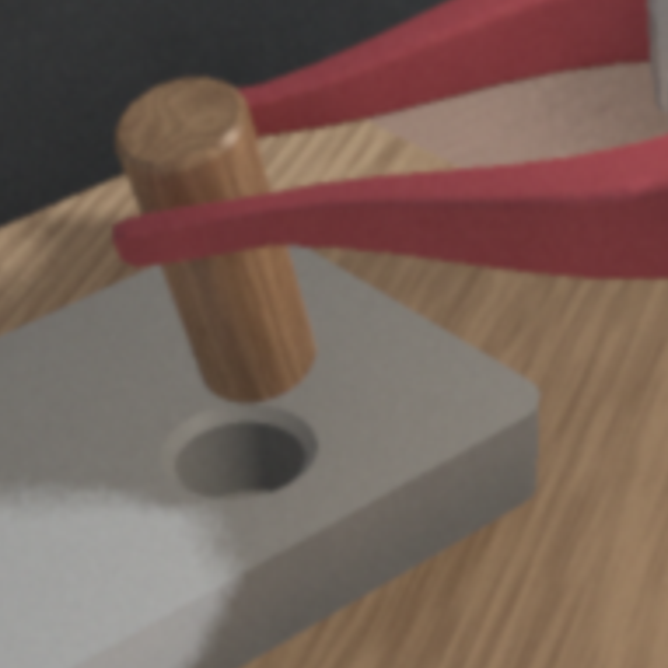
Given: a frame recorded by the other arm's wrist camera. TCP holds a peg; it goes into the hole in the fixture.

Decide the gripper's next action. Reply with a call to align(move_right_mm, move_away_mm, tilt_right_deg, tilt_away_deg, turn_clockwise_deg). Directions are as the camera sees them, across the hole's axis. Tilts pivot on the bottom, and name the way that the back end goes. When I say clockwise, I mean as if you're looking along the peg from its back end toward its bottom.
align(-3.8, -5.7, 9, 12, 0)
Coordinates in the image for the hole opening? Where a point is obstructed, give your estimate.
(239, 450)
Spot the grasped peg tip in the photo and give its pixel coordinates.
(259, 362)
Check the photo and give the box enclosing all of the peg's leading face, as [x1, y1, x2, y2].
[207, 323, 311, 403]
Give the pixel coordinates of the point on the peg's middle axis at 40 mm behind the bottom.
(181, 128)
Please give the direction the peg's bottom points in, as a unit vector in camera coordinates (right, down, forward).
[0.23, 0.57, 0.79]
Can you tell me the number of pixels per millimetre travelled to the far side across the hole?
4.4
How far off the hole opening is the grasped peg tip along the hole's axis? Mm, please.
10 mm
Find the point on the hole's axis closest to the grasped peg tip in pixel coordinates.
(232, 390)
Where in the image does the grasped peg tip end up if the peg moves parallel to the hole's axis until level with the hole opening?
(264, 422)
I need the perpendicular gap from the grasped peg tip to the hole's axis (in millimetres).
7 mm
